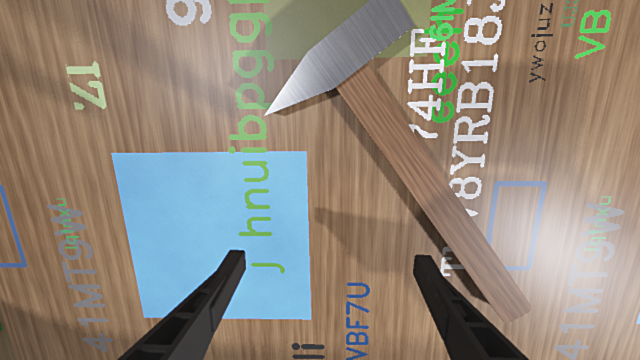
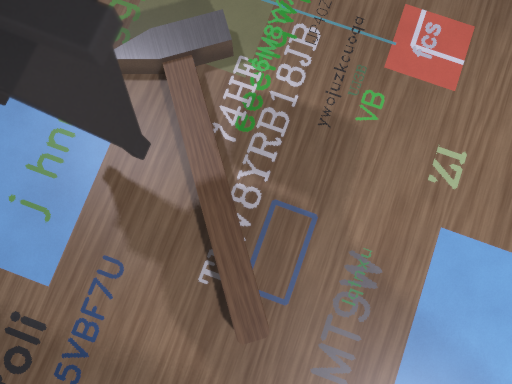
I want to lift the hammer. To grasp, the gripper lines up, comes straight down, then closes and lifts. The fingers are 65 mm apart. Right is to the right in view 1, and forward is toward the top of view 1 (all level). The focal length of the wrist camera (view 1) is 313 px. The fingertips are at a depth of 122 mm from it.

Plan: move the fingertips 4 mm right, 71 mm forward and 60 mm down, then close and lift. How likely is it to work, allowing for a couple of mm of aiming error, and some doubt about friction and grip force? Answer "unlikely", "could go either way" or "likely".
likely
